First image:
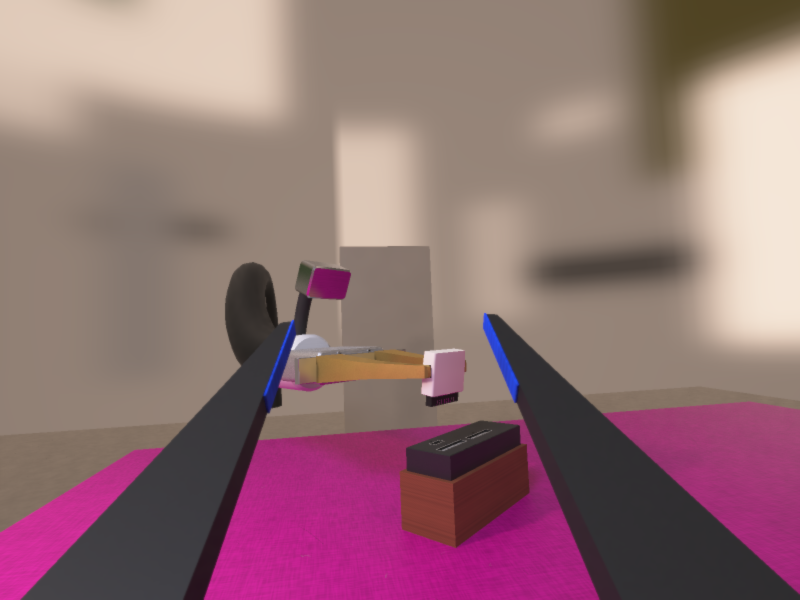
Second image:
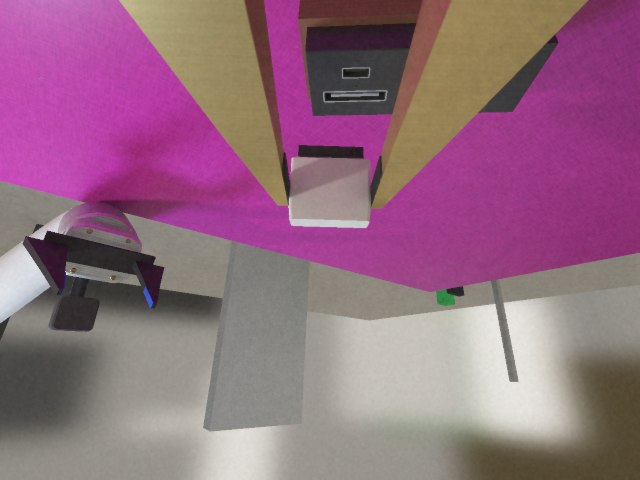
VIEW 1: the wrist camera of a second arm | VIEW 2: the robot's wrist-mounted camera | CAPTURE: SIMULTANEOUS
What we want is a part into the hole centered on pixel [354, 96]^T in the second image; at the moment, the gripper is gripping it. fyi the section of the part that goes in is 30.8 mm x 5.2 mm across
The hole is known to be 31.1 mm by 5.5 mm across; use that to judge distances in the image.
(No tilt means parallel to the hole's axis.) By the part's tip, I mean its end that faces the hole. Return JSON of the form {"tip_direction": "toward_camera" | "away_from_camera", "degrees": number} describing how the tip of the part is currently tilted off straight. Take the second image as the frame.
{"tip_direction": "toward_camera", "degrees": 8}
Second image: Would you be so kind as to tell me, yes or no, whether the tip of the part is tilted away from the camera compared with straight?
No
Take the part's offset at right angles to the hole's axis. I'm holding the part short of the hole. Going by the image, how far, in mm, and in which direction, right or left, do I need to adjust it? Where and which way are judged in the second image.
11.7 mm, right
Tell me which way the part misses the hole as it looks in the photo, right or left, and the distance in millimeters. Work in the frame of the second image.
Left, 11.7 millimeters
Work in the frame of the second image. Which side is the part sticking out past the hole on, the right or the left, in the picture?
left
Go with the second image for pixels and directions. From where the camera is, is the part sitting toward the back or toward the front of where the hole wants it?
back
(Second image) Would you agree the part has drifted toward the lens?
No
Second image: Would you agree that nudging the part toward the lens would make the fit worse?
No
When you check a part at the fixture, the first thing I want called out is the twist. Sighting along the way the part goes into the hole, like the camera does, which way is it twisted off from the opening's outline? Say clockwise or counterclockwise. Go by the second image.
clockwise
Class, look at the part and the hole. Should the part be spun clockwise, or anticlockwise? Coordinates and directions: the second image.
anticlockwise
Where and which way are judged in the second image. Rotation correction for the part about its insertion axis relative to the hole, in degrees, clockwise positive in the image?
-4
